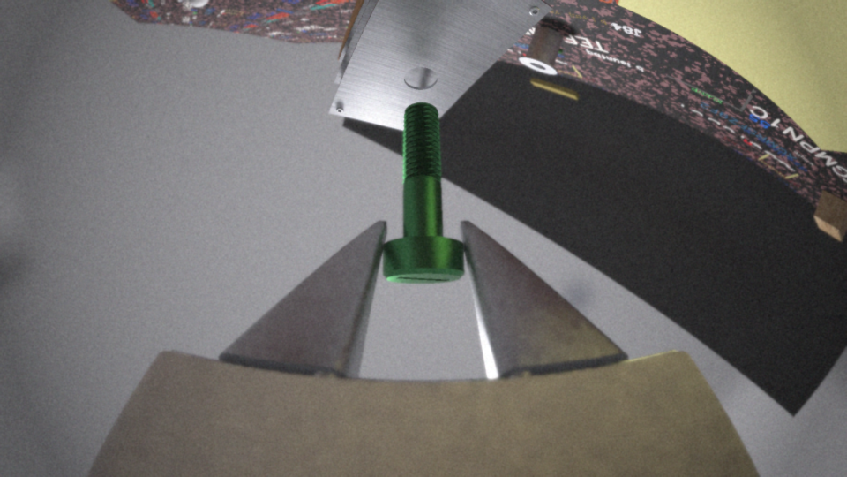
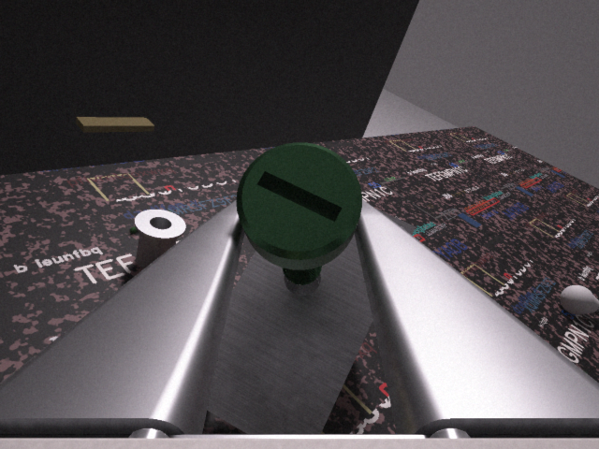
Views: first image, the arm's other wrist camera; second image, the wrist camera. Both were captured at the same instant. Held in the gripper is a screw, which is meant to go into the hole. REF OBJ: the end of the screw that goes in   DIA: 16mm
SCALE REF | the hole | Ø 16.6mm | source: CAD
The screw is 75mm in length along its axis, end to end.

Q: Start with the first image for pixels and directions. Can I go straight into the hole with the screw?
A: Yes. It's lined up and straight, so slide it straight in.
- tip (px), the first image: (421, 112)
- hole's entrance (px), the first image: (420, 79)
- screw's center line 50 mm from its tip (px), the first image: (422, 215)
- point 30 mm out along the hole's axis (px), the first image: (421, 126)
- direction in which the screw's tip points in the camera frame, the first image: [-0.01, -0.96, 0.26]
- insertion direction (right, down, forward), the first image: [-0.02, -0.96, 0.26]
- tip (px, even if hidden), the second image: (302, 266)
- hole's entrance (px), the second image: (302, 277)
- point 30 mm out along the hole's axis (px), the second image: (301, 261)
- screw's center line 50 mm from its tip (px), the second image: (300, 228)
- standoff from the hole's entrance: 22 mm
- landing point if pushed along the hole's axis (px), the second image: (302, 277)
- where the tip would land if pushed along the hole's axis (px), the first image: (420, 79)
